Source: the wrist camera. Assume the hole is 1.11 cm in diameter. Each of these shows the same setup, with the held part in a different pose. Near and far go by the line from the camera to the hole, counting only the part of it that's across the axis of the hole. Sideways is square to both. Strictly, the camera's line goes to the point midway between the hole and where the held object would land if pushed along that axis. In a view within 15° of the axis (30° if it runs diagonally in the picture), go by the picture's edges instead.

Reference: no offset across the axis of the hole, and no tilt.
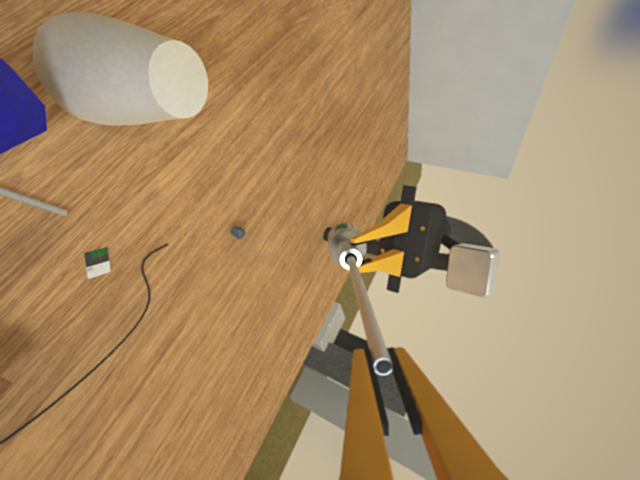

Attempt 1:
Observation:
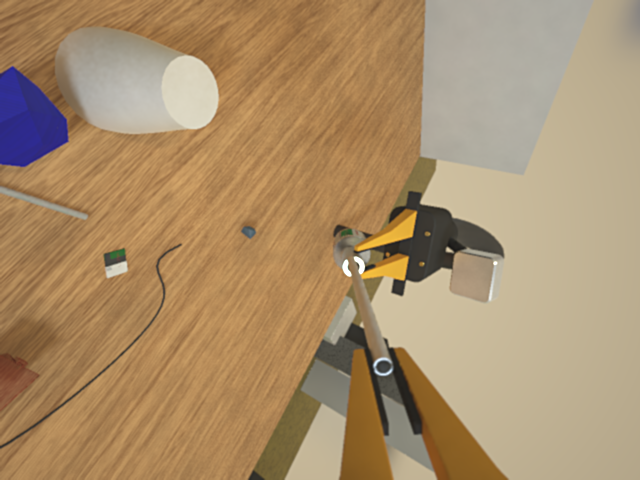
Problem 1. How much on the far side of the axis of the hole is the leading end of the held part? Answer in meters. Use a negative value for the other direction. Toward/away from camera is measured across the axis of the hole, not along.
-0.0090

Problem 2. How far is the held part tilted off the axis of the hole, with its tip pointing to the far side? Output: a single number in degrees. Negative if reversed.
1

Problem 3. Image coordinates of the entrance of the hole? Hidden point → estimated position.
(353, 266)

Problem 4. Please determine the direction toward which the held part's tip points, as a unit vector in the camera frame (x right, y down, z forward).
[0.01, -0.21, 0.98]

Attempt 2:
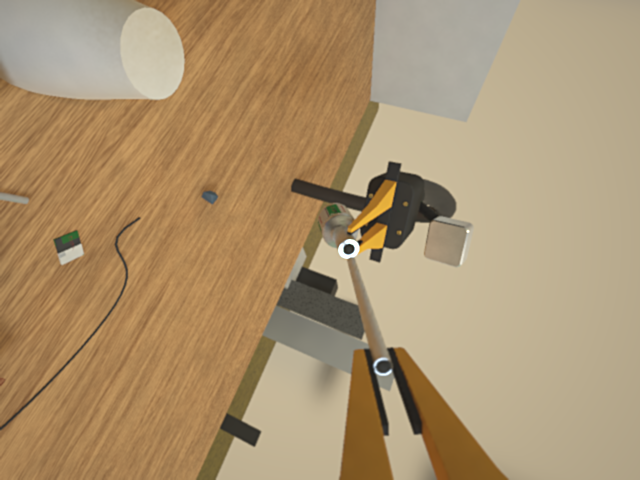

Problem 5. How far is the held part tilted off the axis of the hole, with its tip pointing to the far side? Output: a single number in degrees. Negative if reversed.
14

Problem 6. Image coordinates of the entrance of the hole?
(348, 249)

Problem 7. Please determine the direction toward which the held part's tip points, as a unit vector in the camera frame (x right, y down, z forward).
[0.01, -0.21, 0.98]

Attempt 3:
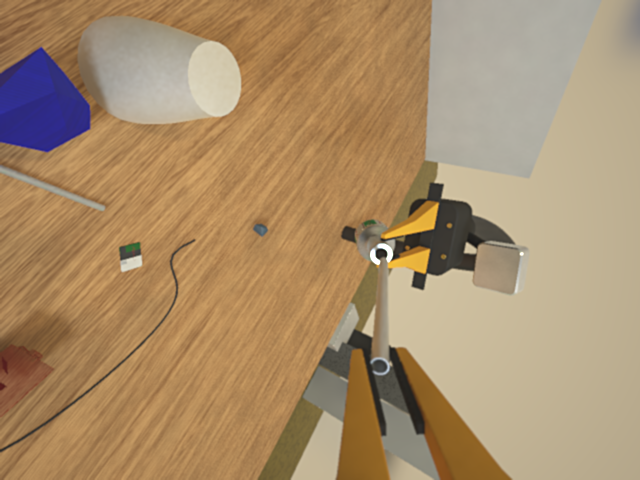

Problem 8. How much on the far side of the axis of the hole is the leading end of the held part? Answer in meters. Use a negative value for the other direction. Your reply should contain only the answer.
0.0029

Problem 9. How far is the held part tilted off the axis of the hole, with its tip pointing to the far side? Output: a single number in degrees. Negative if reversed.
4

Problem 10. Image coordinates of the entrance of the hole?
(381, 254)

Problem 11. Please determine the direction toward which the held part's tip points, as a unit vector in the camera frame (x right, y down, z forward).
[0.20, -0.21, 0.96]

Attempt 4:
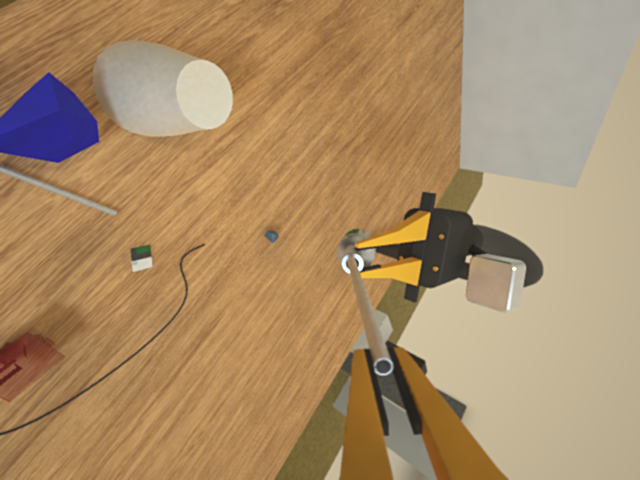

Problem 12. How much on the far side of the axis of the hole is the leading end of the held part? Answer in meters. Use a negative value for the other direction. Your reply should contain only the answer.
-0.0035

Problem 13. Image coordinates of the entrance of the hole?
(352, 263)

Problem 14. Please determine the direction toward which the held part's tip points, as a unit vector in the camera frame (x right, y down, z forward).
[0.01, -0.21, 0.98]

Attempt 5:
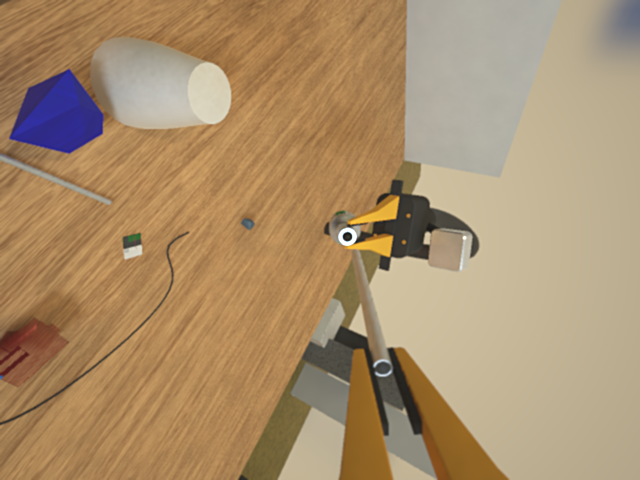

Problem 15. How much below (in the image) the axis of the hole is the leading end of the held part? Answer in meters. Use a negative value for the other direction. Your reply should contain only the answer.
-0.0018

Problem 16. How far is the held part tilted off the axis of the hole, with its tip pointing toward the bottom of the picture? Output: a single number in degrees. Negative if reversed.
-3

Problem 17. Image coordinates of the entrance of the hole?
(347, 236)

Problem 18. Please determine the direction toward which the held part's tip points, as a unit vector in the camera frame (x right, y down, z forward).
[0.04, -0.26, 0.96]

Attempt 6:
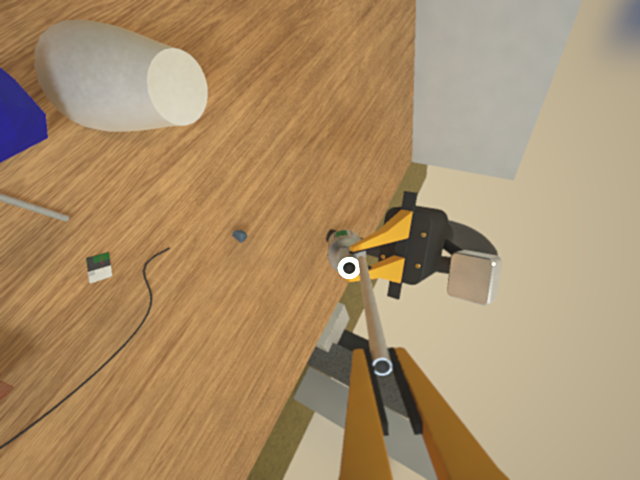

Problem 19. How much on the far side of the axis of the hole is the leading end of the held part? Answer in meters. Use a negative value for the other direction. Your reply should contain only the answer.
-0.0036

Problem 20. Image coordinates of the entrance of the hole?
(349, 268)

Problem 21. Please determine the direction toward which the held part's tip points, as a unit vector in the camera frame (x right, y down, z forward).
[0.07, -0.22, 0.97]

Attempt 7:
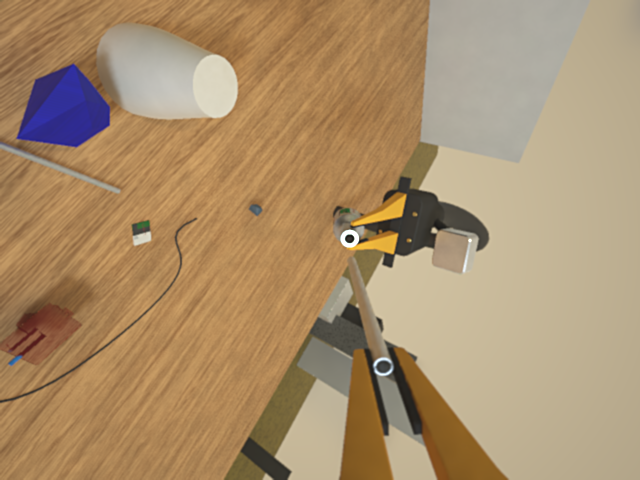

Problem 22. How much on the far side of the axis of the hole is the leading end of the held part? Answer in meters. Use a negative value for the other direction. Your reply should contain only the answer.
-0.0030

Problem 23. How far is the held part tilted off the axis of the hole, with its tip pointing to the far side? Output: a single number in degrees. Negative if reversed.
4

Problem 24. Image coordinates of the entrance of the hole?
(349, 238)

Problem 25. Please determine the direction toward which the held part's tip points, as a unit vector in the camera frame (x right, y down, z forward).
[0.01, -0.21, 0.98]
